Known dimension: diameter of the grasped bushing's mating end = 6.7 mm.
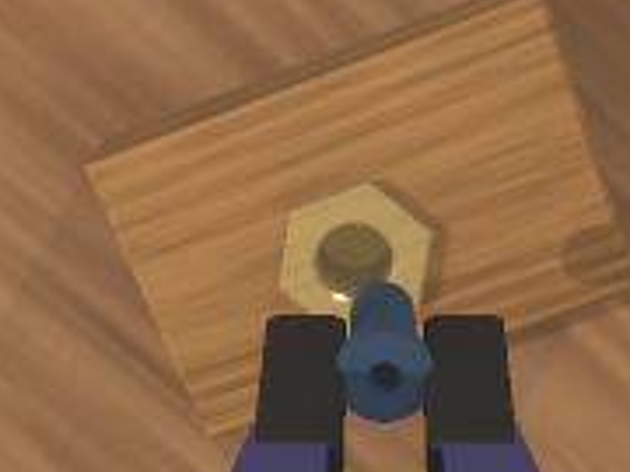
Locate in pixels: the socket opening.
[355, 262]

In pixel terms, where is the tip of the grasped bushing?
[382, 312]

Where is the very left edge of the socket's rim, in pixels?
[316, 263]

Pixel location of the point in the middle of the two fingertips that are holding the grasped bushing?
[384, 342]

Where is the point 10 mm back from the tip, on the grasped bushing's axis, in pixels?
[383, 347]

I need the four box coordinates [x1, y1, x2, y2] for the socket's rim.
[316, 225, 393, 298]

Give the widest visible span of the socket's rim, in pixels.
77

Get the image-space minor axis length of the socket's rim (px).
73

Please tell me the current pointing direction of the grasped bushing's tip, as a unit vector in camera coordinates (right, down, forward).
[-0.01, -0.36, 0.93]

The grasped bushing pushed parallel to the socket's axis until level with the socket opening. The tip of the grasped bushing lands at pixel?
[381, 277]

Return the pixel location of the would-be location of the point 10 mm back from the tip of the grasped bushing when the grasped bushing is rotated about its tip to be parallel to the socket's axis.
[383, 347]

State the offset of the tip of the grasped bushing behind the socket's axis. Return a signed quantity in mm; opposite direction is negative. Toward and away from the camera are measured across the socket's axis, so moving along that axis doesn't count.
2

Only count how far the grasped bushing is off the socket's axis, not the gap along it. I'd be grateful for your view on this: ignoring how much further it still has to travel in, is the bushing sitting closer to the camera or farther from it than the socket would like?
farther

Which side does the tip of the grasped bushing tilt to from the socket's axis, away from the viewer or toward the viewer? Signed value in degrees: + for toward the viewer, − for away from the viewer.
0

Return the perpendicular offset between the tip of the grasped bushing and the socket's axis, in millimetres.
3
